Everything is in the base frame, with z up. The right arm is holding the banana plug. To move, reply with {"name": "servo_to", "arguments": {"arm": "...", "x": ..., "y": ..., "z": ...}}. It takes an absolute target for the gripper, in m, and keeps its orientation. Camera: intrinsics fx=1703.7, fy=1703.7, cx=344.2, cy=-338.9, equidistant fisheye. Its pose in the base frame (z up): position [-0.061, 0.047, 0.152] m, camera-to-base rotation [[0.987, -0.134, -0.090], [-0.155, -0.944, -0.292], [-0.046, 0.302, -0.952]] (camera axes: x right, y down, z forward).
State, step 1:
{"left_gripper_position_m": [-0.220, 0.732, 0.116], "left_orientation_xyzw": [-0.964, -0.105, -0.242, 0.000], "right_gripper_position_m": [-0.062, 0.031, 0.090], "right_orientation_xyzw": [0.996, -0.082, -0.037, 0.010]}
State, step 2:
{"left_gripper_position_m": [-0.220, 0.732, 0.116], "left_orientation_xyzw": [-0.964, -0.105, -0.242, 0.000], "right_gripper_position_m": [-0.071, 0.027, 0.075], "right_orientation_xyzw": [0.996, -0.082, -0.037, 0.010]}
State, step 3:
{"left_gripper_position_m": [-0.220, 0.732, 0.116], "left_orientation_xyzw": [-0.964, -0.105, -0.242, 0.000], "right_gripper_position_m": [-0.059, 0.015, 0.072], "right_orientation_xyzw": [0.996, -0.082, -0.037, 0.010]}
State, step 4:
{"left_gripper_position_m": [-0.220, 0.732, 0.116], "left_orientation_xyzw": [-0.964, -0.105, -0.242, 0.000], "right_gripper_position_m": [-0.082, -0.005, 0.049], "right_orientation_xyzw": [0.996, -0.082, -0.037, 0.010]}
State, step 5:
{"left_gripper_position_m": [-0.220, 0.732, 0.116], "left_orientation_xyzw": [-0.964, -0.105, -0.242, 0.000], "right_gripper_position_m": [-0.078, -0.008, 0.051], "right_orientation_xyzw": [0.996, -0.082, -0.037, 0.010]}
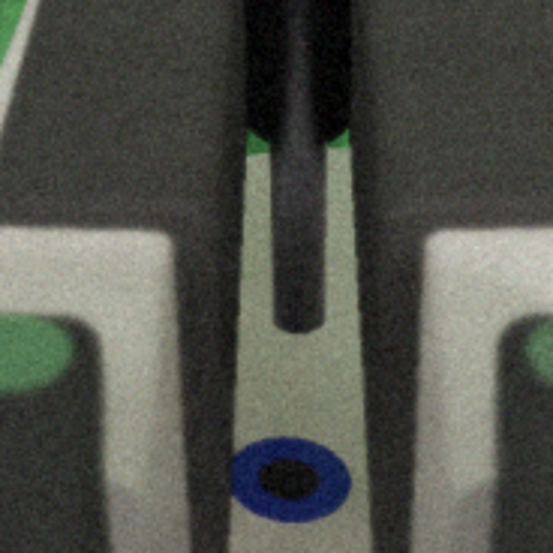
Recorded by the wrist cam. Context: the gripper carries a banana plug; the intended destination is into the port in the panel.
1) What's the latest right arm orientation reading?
[0.996, -0.082, -0.037, 0.010]
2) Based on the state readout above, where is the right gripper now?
[-0.078, -0.008, 0.051]
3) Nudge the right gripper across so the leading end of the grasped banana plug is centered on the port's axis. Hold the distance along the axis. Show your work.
Now at [-0.078, -0.008, 0.051]
Move by [0.001, 0.000, 0.009]
x: -0.078 + 0.001 = -0.077
y: -0.008 + 0.000 = -0.008
z: 0.051 + 0.009 = 0.060
Final answer: {"name": "servo_to", "arguments": {"arm": "right", "x": -0.077, "y": -0.008, "z": 0.060}}
